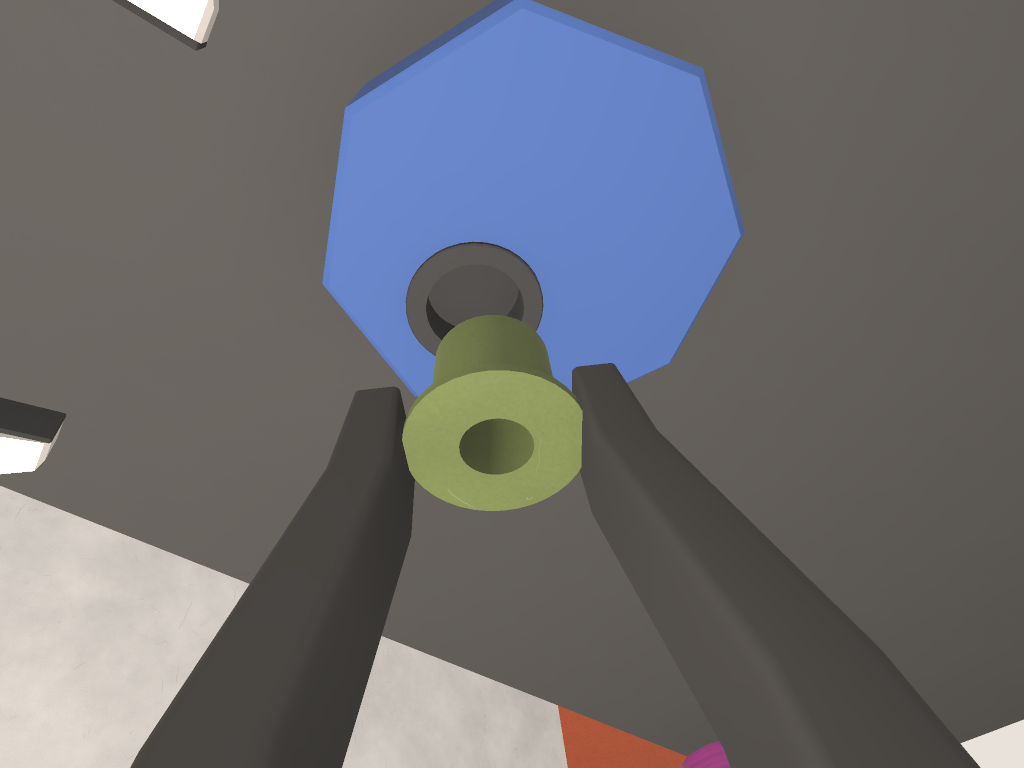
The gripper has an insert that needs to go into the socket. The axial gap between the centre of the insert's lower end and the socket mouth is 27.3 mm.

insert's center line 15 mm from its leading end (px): (494, 406)

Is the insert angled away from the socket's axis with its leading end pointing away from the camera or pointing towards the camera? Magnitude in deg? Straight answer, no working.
0.3° away
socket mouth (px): (475, 310)
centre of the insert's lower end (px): (492, 365)
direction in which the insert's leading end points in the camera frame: [-0.06, -0.58, 0.81]

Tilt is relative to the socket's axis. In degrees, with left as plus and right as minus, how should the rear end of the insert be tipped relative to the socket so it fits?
-2.4°

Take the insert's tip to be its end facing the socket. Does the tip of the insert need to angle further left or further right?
Further left
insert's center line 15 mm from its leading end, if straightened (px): (497, 406)
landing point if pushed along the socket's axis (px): (484, 308)
